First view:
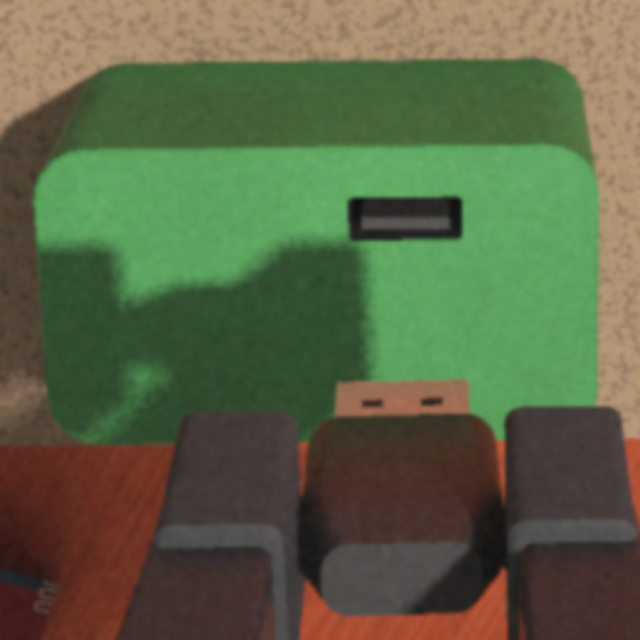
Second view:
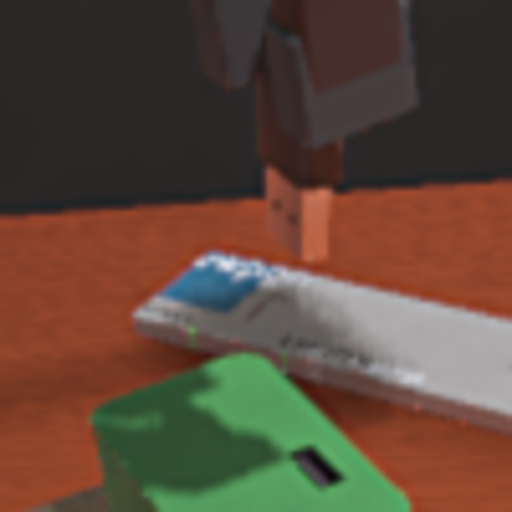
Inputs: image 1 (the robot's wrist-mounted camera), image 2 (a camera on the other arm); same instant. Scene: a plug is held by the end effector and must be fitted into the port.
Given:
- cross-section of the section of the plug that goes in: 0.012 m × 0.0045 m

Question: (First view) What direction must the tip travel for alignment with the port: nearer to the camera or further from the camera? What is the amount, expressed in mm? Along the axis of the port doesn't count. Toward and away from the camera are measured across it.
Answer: further, 0.3 mm
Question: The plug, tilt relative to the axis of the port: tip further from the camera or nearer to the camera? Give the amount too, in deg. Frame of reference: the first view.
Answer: further, 7.4°
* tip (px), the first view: [402, 403]
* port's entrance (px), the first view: [405, 218]
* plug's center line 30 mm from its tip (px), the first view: [402, 545]
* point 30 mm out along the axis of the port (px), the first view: [397, 341]
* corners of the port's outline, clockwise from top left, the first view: [346, 197], [462, 196], [462, 239], [348, 241]
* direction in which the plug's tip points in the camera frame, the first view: [-0.03, -0.13, 0.99]
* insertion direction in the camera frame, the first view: [0.00, -0.26, 0.97]
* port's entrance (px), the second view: [316, 466]
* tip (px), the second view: [296, 243]
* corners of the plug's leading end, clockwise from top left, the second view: [265, 230], [291, 225], [327, 257], [301, 262]
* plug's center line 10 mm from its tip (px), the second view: [298, 182]
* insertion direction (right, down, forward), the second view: [0.09, 0.77, 0.64]
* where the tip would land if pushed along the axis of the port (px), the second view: [319, 468]
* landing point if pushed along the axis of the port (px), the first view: [412, 216]
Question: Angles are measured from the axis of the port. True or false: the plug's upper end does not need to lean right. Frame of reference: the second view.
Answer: true
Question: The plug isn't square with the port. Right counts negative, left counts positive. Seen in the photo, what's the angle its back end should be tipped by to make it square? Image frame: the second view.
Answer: 7.3°
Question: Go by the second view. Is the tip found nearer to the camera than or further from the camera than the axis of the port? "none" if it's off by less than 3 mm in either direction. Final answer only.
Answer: none
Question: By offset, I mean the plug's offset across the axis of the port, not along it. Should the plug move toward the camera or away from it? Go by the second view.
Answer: away
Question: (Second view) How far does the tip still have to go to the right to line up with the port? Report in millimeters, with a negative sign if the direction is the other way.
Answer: -0.6
